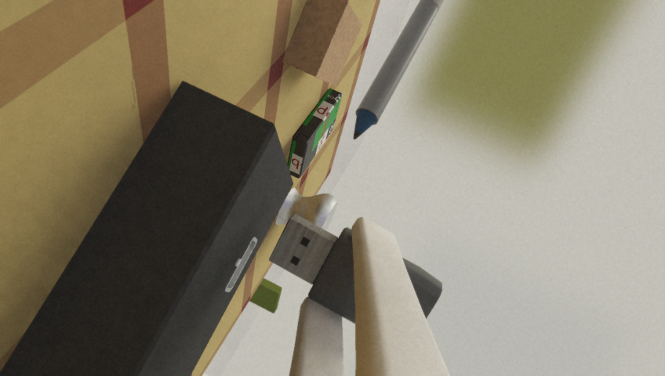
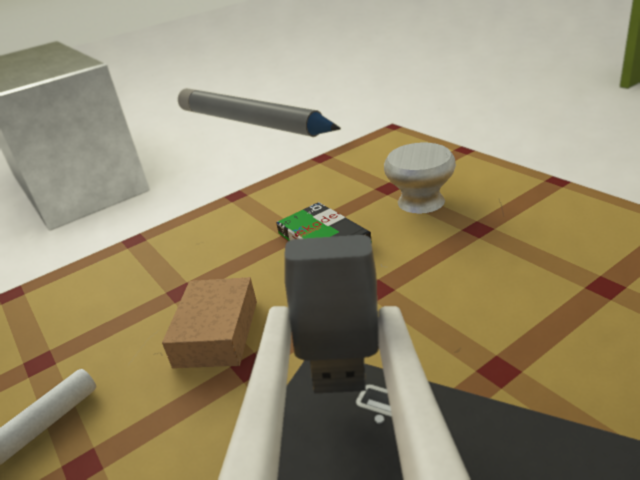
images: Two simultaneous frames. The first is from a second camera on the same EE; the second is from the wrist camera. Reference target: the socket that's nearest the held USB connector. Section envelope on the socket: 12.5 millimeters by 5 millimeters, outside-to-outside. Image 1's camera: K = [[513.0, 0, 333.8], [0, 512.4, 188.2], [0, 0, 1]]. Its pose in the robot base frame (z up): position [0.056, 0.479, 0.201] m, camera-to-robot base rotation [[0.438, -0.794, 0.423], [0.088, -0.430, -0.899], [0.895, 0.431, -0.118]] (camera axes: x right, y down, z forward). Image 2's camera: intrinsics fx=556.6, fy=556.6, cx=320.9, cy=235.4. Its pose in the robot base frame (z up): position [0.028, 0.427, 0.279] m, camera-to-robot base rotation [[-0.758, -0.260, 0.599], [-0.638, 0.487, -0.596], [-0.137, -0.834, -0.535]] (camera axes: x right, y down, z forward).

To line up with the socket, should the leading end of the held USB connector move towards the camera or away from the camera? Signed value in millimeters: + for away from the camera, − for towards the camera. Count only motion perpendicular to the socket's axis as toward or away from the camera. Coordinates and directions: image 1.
+4
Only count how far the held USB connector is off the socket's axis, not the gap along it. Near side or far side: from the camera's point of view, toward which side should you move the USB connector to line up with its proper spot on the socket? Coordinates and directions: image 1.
Far side
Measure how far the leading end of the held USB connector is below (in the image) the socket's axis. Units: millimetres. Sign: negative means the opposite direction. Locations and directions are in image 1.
-10
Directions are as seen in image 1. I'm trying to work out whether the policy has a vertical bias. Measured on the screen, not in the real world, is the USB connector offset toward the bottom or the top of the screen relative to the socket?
Top
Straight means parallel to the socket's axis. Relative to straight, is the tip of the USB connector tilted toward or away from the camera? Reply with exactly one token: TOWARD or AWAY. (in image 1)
TOWARD
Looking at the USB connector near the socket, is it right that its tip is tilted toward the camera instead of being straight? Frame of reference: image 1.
Yes
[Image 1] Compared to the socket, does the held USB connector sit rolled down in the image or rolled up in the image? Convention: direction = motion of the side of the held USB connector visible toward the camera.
down
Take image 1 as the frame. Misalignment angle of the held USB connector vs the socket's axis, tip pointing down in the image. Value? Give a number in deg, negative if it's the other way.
-2
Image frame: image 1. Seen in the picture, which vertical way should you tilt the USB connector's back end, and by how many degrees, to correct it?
Up, 2°
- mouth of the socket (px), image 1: [241, 264]
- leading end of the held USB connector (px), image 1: [281, 236]
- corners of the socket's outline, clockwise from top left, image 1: [252, 240], [255, 243], [231, 288], [226, 287]
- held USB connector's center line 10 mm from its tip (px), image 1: [318, 257]
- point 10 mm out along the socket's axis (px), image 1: [278, 283]
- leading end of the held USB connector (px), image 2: [339, 385]
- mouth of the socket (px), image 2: [388, 402]
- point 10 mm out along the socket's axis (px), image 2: [384, 372]
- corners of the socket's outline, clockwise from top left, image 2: [368, 387], [417, 402], [409, 418], [359, 402]
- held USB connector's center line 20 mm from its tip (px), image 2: [334, 318]
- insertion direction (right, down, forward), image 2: [0.14, 0.83, 0.53]
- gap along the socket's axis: 6 mm
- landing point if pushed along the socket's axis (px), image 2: [342, 403]
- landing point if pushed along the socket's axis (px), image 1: [258, 225]
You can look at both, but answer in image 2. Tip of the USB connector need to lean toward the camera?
No
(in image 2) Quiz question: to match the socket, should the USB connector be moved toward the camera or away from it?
Toward it
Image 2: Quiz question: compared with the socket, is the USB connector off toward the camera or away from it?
Away from it
